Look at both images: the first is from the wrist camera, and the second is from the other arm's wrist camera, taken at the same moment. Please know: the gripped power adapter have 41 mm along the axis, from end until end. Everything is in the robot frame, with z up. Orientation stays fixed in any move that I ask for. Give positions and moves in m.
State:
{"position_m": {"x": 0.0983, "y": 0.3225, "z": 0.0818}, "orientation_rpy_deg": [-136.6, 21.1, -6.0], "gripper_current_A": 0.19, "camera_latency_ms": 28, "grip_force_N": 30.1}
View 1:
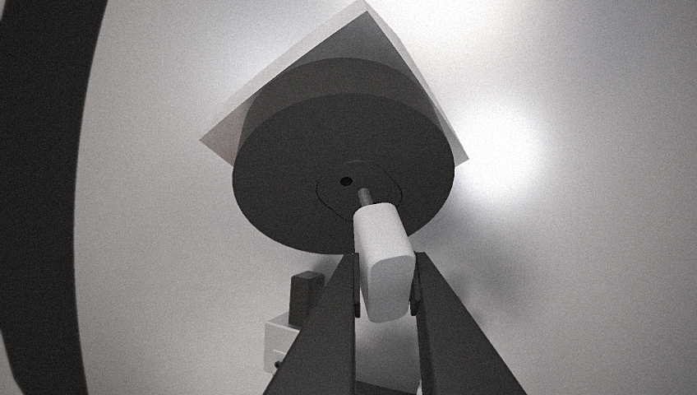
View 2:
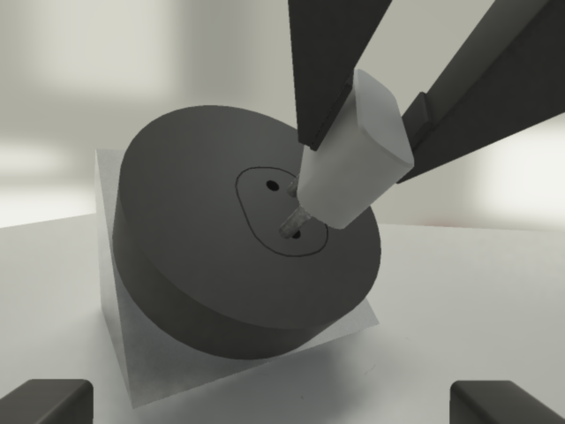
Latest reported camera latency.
28 ms
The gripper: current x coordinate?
0.0983
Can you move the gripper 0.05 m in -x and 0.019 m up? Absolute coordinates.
{"x": 0.0483, "y": 0.3225, "z": 0.1008}
